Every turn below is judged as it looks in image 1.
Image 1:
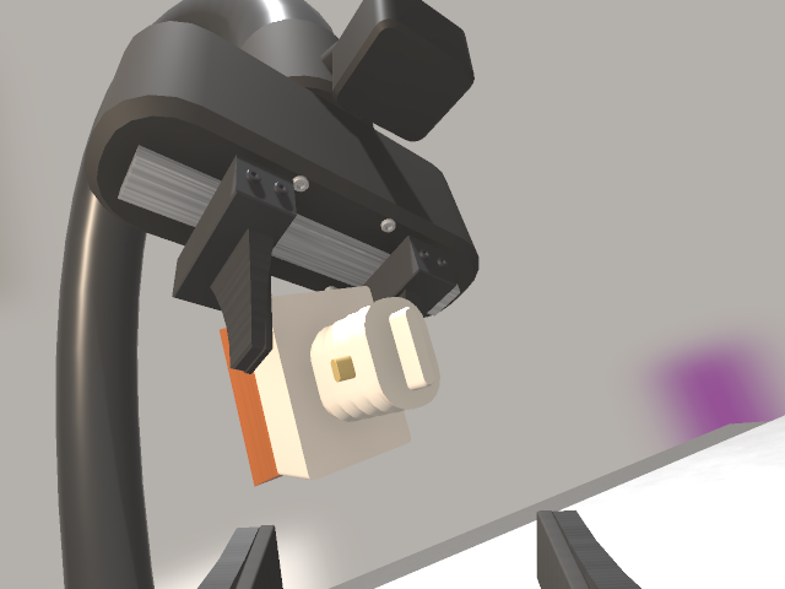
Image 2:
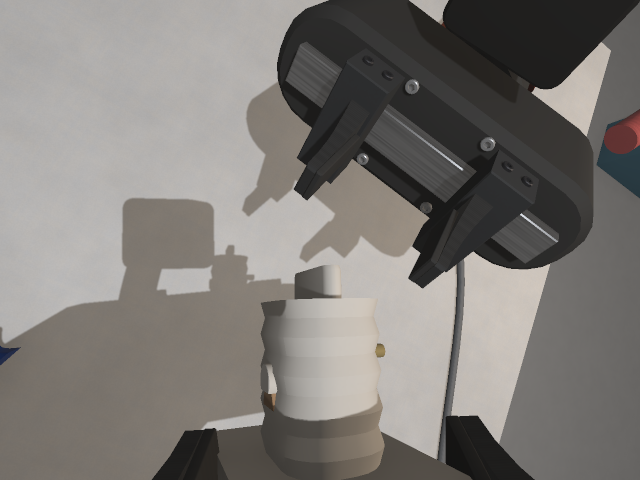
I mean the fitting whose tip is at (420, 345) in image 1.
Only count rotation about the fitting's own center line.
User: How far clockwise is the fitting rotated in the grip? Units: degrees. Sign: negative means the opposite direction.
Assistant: -24
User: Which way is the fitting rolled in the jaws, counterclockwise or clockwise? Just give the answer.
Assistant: counterclockwise
